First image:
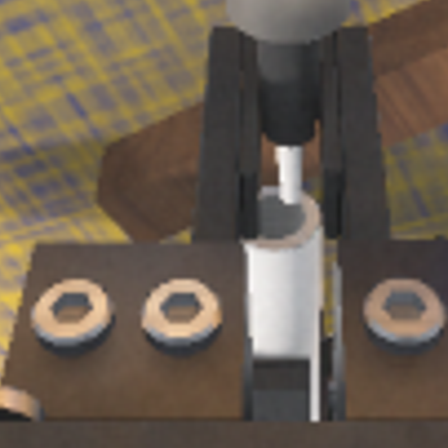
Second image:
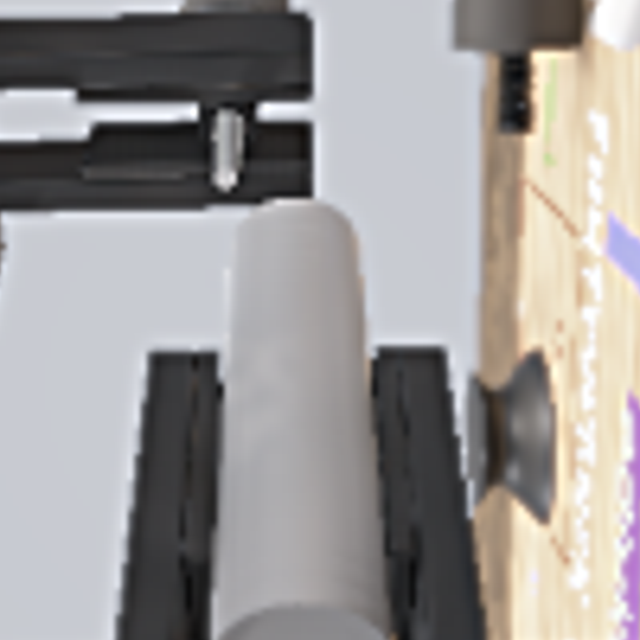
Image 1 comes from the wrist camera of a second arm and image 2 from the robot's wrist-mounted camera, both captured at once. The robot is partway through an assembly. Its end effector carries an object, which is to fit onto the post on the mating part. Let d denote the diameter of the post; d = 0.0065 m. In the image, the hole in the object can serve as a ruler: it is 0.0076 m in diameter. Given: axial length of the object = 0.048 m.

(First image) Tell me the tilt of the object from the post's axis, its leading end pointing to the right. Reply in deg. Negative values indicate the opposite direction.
0
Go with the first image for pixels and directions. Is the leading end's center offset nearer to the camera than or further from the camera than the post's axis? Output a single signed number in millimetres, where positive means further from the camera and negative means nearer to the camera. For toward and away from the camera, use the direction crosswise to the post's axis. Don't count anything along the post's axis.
6.3
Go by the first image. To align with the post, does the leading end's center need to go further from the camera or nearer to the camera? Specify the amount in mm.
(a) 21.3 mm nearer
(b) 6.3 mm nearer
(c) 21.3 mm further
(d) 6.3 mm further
b
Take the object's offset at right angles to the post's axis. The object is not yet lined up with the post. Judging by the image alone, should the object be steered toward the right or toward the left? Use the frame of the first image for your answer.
Toward the right
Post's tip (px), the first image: (291, 197)
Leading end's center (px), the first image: (274, 216)
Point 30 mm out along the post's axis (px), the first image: (293, 363)
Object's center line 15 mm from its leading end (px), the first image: (276, 297)
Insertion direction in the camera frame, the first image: [-0.03, -0.80, -0.60]
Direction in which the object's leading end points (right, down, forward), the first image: [-0.03, -0.80, -0.60]
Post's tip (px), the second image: (225, 178)
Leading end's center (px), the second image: (295, 252)
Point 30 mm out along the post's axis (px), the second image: (214, 377)
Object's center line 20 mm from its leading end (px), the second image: (297, 393)
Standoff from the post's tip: 9.5 mm
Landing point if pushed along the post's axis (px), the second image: (294, 196)
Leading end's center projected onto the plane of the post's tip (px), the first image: (273, 159)
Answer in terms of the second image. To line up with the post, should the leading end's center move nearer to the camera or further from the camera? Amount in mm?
1.7 mm nearer
